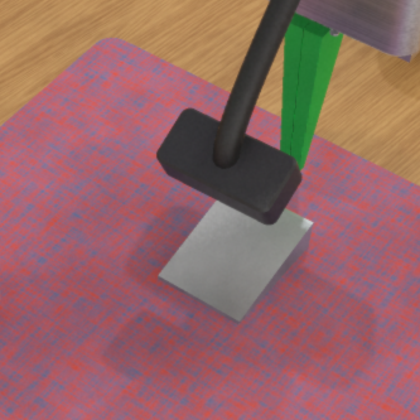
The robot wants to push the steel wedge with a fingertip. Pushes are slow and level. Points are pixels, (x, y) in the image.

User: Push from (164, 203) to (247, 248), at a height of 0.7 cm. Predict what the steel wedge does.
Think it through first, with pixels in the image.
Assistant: In the image, it goes mostly right.
The center of mass is at (243, 245).
The push's line passes through the center of mass.
Pushing right, through the center of mass, slides it with almost no turn.
Answer: It slides along with almost no turn.
